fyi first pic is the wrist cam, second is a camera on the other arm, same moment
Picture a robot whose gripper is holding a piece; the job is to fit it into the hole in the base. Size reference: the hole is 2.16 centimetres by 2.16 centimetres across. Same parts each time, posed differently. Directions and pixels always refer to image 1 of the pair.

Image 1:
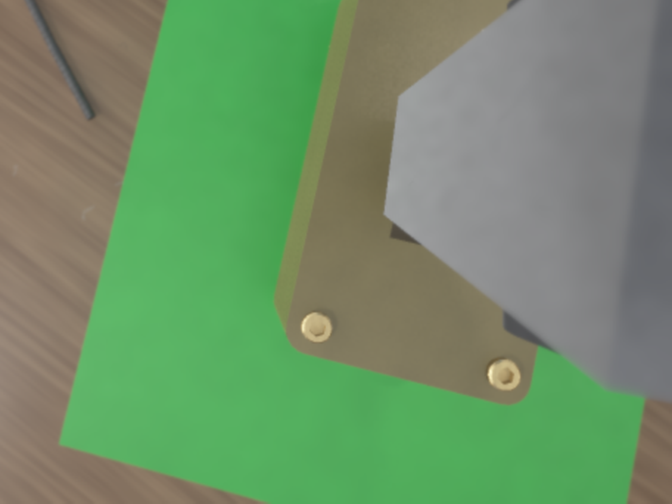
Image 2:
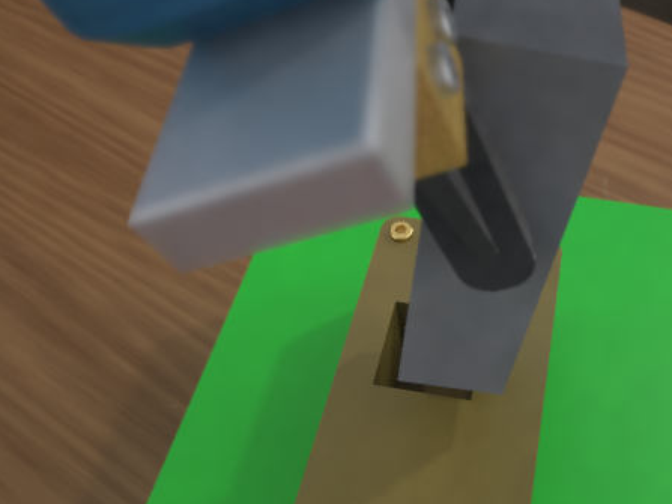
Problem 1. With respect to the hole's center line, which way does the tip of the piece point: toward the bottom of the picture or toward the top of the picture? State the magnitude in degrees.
Up, 3 deg
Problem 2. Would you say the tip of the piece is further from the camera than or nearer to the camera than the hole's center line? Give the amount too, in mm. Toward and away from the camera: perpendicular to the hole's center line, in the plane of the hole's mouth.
Nearer, 4.3 mm
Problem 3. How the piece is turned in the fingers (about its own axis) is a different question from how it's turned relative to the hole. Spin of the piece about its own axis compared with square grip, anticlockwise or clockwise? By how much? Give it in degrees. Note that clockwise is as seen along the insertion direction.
Clockwise, 6 deg
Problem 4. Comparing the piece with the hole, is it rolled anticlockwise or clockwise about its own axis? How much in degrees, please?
Anticlockwise, 6 deg
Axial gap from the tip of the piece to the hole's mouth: 11.7 mm

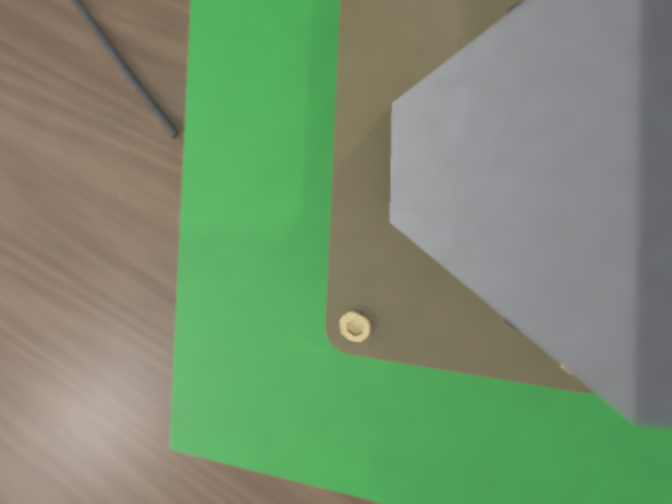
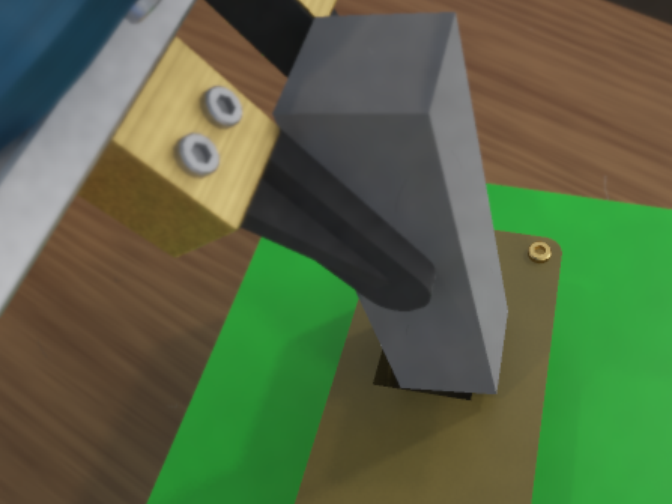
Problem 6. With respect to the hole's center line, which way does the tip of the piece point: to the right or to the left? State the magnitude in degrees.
Left, 9 deg
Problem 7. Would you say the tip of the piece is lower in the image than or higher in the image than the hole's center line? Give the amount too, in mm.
Higher, 0.3 mm
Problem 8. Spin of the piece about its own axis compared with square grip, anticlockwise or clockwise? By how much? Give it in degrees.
0 deg
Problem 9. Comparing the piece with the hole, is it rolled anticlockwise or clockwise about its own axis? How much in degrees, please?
Anticlockwise, 2 deg
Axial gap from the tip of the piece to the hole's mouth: 2.0 mm

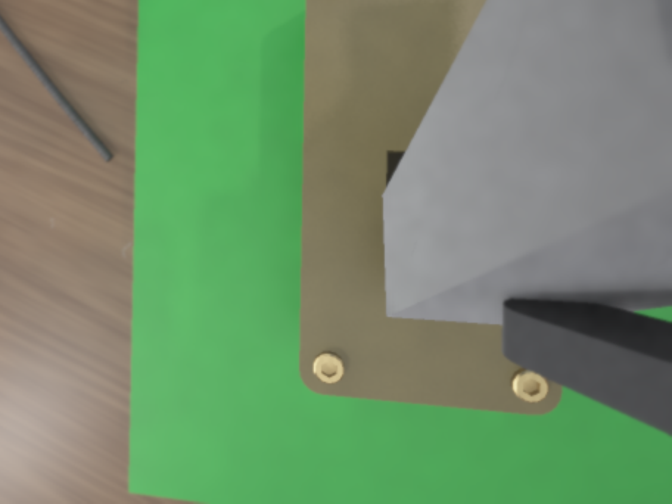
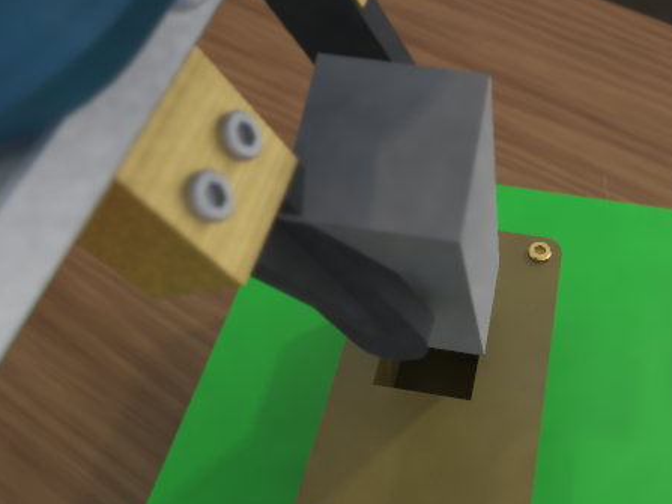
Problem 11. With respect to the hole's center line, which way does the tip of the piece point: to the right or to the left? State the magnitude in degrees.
Left, 1 deg
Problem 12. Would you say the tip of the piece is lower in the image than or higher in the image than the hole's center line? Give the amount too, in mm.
Lower, 7.0 mm
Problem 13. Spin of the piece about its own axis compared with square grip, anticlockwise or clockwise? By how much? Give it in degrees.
0 deg
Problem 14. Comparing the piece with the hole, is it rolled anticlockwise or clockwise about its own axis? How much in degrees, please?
0 deg
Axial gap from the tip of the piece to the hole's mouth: 9.3 mm

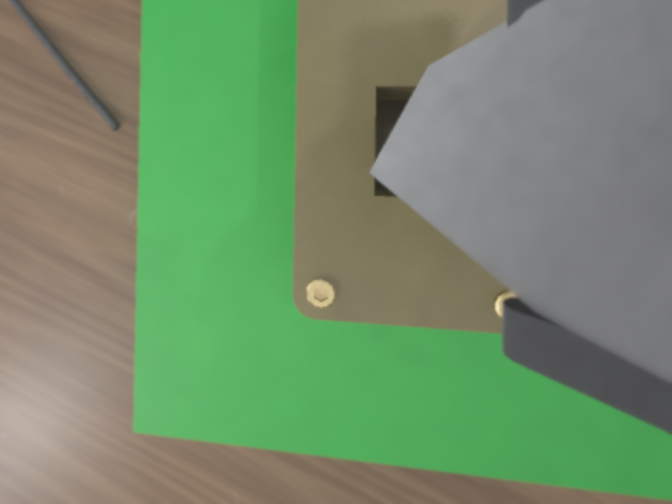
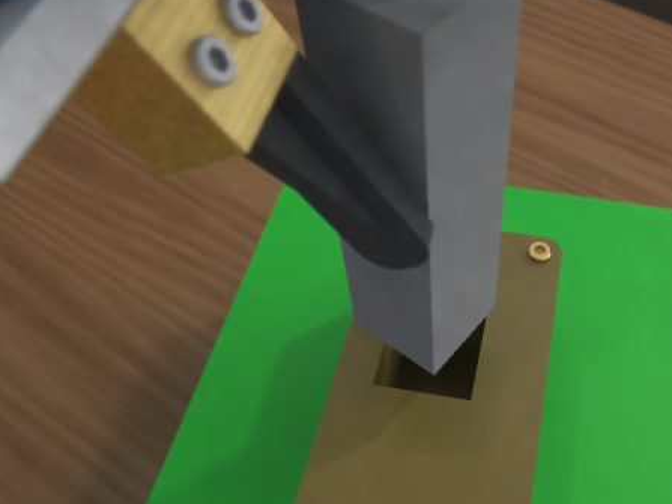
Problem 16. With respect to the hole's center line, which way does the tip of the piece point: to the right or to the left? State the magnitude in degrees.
0 deg
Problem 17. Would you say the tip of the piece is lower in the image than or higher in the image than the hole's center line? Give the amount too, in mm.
Lower, 1.4 mm
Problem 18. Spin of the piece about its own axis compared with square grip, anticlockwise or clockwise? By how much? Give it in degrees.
Clockwise, 27 deg
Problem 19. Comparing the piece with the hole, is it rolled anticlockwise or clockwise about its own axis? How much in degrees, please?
Clockwise, 27 deg
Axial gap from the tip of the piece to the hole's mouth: 12.3 mm

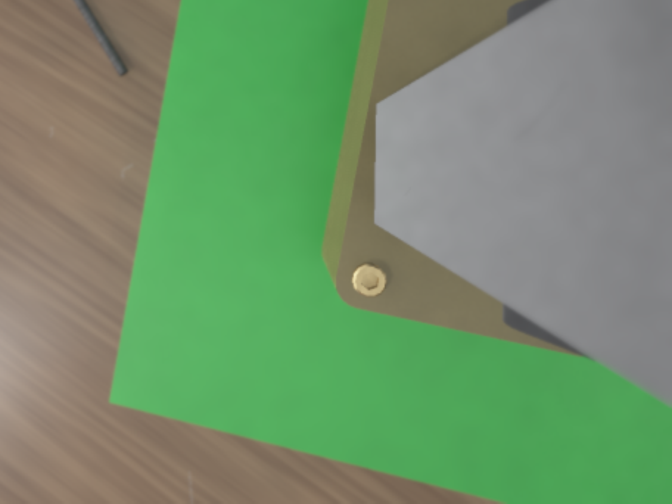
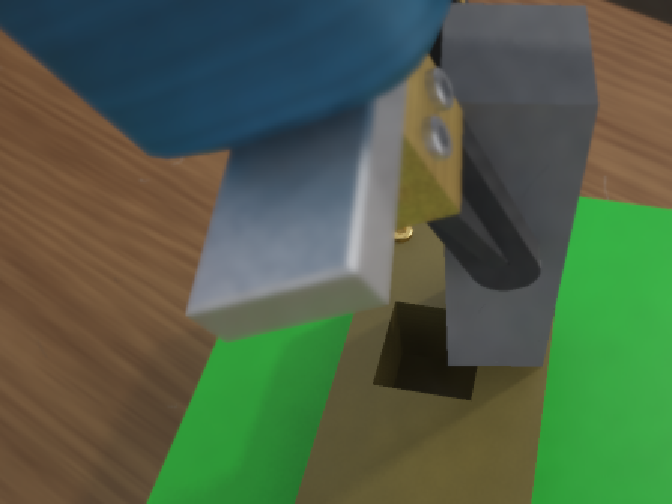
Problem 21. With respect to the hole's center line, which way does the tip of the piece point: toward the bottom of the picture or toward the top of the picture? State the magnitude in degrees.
Down, 1 deg
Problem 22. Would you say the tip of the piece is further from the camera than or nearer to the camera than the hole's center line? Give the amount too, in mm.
Nearer, 14.5 mm
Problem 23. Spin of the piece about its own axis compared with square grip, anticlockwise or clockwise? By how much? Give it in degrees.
0 deg
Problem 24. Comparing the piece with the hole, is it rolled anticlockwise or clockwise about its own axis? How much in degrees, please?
Anticlockwise, 9 deg
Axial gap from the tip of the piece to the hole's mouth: 0.3 mm

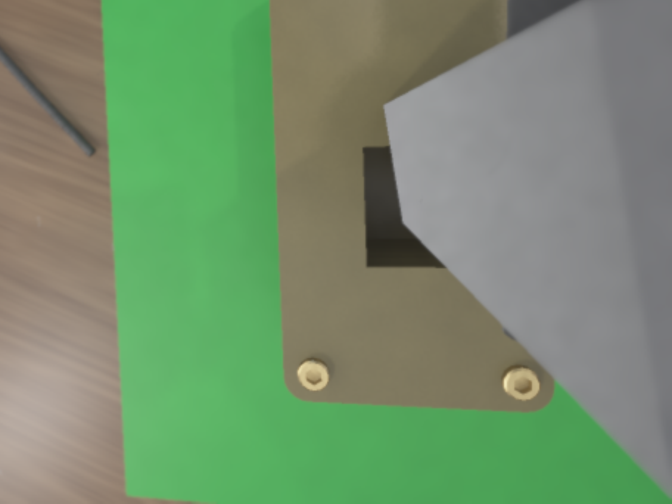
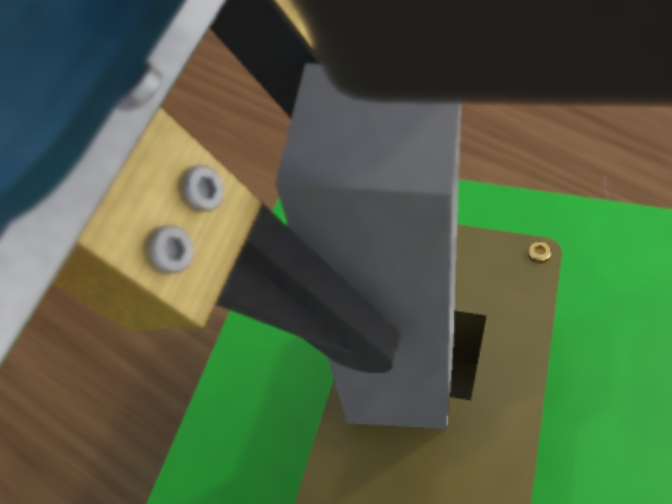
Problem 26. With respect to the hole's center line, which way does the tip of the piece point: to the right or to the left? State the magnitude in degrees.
Right, 2 deg
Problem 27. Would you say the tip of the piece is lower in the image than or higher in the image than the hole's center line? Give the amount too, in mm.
Higher, 9.2 mm
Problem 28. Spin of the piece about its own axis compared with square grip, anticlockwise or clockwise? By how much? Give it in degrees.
Anticlockwise, 10 deg
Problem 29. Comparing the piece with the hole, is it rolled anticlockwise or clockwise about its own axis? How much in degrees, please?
Anticlockwise, 7 deg
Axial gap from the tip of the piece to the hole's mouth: 0.7 mm
